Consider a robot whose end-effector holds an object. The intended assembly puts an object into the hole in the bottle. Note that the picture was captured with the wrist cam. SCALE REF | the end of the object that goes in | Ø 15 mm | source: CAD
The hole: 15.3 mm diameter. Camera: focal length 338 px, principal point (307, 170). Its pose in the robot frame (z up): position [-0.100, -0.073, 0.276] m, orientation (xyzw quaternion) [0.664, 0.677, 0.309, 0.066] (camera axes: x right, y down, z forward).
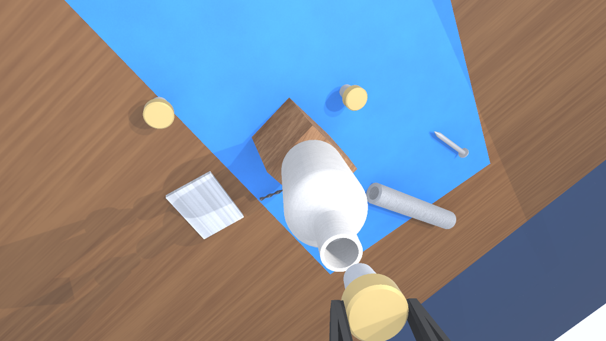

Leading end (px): (359, 277)
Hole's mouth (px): (341, 253)
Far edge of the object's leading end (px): (363, 291)
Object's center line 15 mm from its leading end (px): (369, 299)
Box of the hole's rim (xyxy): [324, 237, 358, 268]
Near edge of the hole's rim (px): (336, 239)
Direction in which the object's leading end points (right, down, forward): [-0.10, -0.20, 0.97]
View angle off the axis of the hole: 34°
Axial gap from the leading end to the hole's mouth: 17.9 mm
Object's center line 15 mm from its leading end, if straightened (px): (369, 304)
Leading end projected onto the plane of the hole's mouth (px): (349, 253)
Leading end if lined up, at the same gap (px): (350, 278)
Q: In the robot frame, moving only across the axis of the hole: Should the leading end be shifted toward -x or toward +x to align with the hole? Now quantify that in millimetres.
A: 0.2 mm +x
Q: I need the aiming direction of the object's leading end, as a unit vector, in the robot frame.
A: [0.33, 0.24, -0.91]
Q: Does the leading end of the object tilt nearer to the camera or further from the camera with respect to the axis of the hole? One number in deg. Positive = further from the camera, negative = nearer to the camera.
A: 6
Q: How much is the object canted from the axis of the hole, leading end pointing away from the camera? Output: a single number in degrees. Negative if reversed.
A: 6
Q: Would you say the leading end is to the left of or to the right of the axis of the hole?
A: Right
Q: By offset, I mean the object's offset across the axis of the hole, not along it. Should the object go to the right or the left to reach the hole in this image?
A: The left
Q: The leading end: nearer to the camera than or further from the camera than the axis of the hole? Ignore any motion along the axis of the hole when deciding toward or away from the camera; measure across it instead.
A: Further
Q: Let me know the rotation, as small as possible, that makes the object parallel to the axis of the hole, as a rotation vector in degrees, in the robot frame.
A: [0, 7, 2]
